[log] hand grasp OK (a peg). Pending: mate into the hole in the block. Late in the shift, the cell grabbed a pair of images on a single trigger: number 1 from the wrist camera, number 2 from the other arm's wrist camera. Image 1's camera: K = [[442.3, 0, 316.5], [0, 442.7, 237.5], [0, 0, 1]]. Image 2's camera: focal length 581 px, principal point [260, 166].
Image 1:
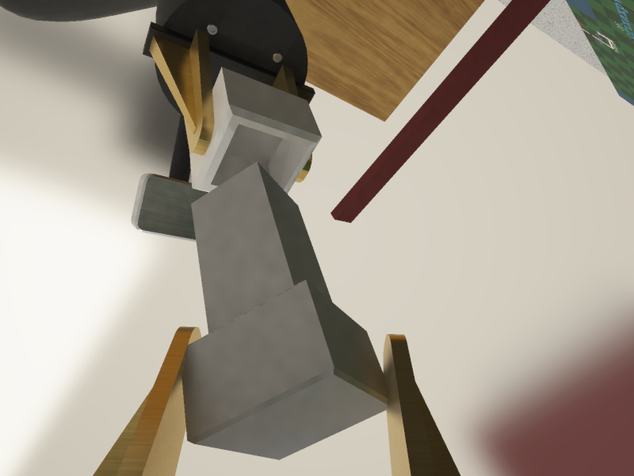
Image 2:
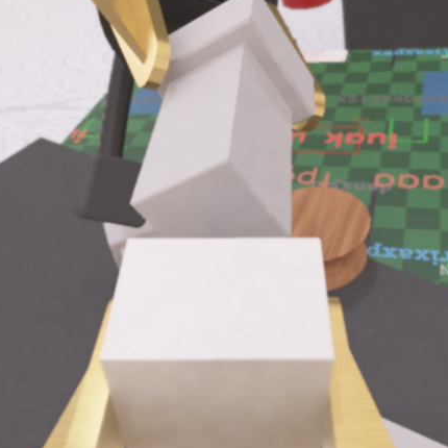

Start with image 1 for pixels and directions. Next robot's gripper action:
Swing the peg's rear end 2.4° left, pivoting on its leading end. Roll it 31.7° counterclockwise, as seen from its rear end. Move the peg 7.5 mm right and 2.4 mm towards the camera. Then push it straight in.
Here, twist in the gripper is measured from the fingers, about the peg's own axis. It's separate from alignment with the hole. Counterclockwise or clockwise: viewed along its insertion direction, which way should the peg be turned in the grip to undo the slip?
It should be turned clockwise in the grip.
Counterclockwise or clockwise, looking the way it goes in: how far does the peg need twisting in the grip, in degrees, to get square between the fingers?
clockwise, 29.6 degrees
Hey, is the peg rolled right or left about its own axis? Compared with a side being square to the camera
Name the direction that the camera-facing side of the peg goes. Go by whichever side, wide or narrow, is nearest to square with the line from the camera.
left
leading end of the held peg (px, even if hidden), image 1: [246, 203]
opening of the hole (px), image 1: [259, 165]
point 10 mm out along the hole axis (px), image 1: [263, 182]
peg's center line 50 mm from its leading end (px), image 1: [276, 320]
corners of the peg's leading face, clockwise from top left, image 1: [193, 202], [256, 162], [295, 204], [238, 239]
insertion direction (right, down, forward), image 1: [-0.23, -0.72, 0.65]
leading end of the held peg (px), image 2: [211, 221]
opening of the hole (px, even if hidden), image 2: [231, 294]
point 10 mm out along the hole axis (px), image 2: [232, 261]
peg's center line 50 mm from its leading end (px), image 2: [229, 107]
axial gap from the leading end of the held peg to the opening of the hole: 17.1 mm
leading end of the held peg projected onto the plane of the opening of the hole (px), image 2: [206, 277]
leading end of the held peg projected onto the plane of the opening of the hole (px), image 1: [241, 174]
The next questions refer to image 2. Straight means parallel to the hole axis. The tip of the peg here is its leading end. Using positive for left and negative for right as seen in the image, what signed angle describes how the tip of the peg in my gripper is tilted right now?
2.8°
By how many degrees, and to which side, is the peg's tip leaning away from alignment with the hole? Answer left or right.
2.8 degrees, left
